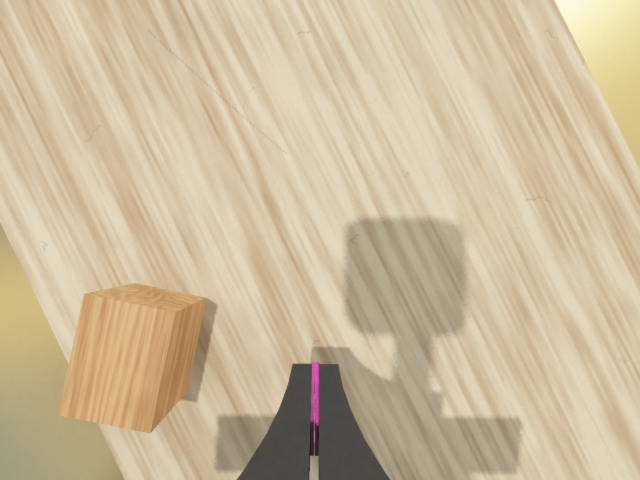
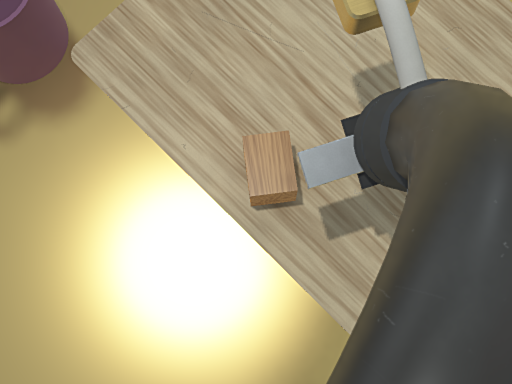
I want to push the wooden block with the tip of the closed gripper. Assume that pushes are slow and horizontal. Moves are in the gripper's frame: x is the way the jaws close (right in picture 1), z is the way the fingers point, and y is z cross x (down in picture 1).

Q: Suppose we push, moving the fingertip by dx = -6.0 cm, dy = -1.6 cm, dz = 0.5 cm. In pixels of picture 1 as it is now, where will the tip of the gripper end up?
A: [150, 328]

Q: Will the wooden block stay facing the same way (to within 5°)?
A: No
